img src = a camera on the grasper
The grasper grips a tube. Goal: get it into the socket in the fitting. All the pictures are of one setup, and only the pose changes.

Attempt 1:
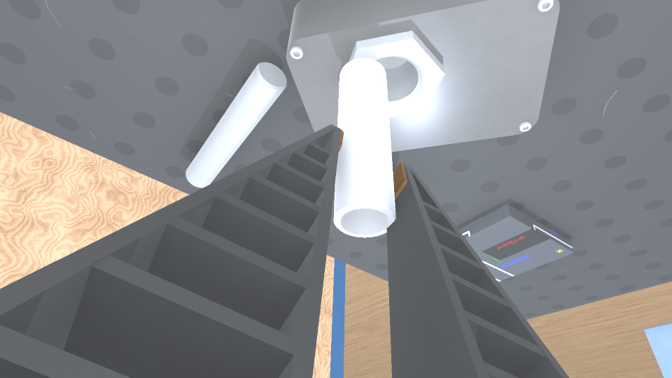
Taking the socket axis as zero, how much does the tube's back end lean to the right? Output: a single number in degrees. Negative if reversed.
0.0
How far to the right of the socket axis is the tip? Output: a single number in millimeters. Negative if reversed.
-11.2
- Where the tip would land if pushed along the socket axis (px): (362, 71)
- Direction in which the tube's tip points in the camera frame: [0.03, -0.79, 0.61]

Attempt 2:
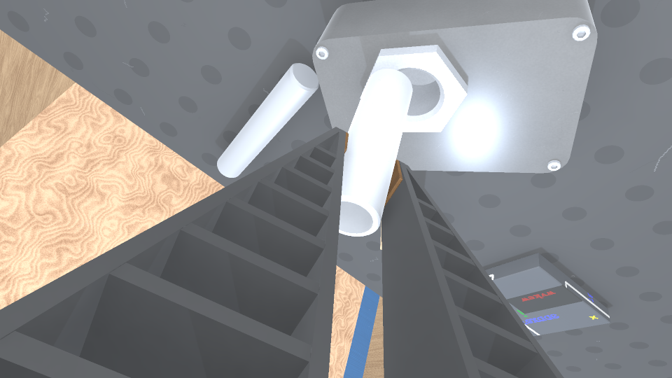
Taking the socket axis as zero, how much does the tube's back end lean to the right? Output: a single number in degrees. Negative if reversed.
-0.4
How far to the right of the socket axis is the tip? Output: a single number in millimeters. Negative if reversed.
-9.3
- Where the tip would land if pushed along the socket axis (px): (390, 86)
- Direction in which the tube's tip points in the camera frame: [0.26, -0.71, 0.65]

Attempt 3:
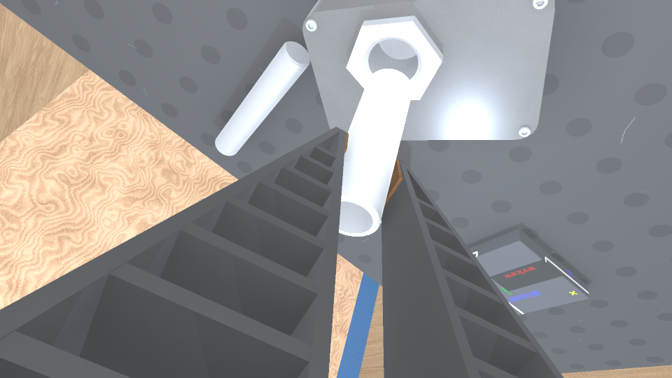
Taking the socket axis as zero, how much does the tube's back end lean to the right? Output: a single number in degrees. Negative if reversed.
0.0
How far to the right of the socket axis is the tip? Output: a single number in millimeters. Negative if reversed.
2.0
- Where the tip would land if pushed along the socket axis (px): (398, 59)
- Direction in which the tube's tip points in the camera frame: [0.26, -0.71, 0.65]

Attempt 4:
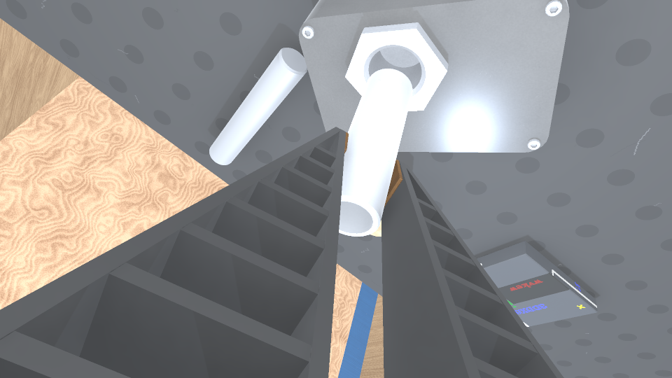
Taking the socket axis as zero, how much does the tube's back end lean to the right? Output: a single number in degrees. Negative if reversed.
0.0
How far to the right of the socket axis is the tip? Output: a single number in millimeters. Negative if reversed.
0.0
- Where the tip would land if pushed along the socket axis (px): (394, 74)
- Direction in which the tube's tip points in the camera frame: [0.26, -0.71, 0.65]

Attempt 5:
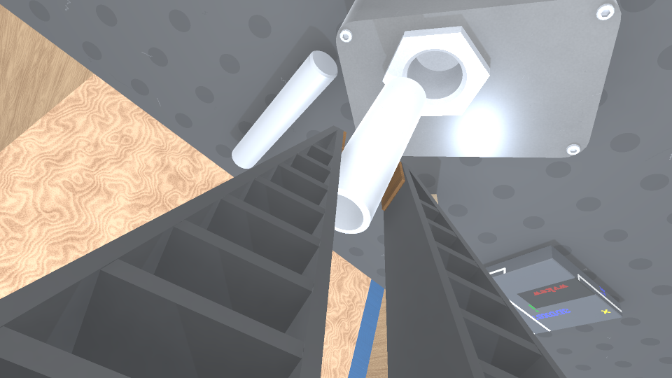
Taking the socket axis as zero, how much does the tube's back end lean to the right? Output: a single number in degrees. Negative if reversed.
-7.7
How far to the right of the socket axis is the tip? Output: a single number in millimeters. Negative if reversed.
-10.0
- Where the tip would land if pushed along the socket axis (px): (408, 81)
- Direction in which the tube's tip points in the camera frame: [0.38, -0.64, 0.67]

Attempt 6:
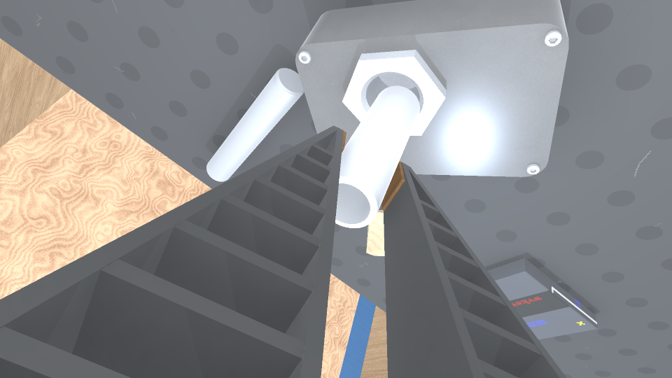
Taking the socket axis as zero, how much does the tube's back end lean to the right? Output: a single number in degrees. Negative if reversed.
-5.9
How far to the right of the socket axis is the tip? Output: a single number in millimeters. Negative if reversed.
3.1
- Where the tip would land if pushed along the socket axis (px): (398, 104)
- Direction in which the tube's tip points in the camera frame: [0.33, -0.56, 0.76]

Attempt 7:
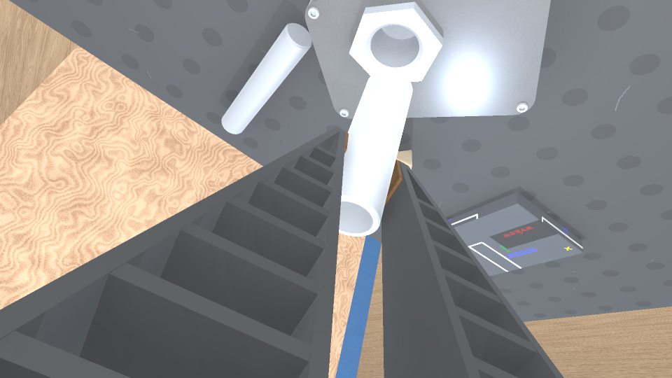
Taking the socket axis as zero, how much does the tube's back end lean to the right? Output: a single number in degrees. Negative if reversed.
-2.6
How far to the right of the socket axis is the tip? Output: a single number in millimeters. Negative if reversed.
2.0
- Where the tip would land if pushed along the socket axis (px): (400, 39)
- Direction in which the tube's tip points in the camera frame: [0.26, -0.71, 0.65]
